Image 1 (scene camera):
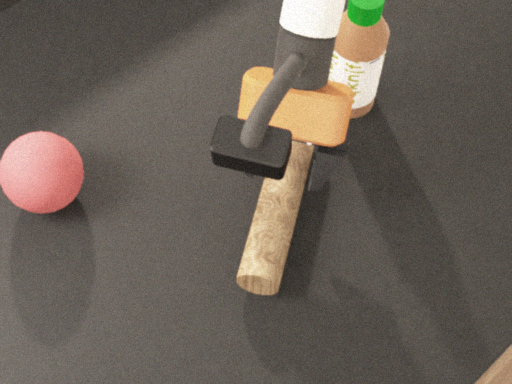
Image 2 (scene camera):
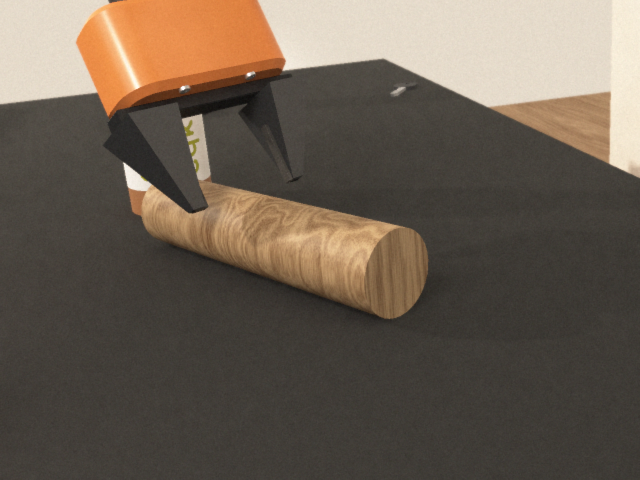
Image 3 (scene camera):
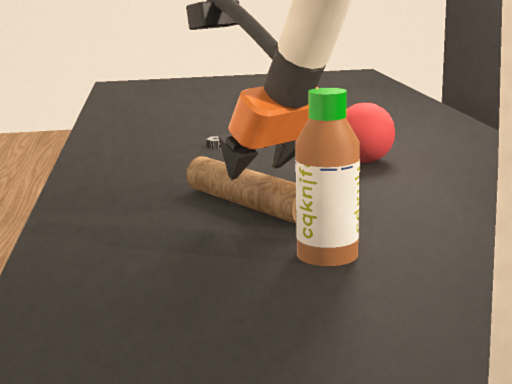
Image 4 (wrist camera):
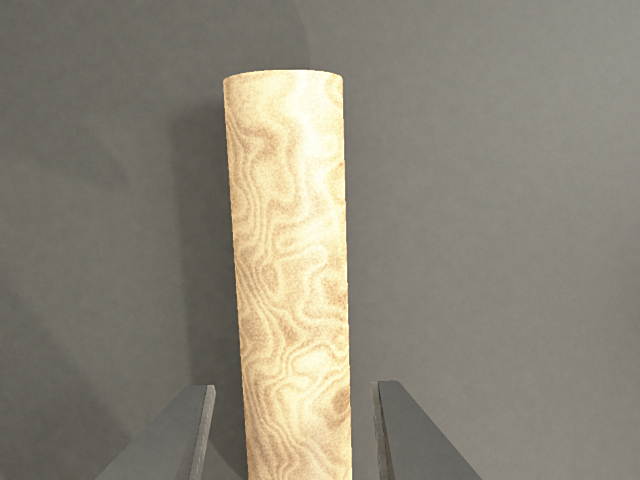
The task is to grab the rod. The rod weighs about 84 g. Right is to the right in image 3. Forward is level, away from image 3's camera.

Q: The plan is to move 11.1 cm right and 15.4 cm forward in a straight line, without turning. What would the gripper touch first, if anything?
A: The rod
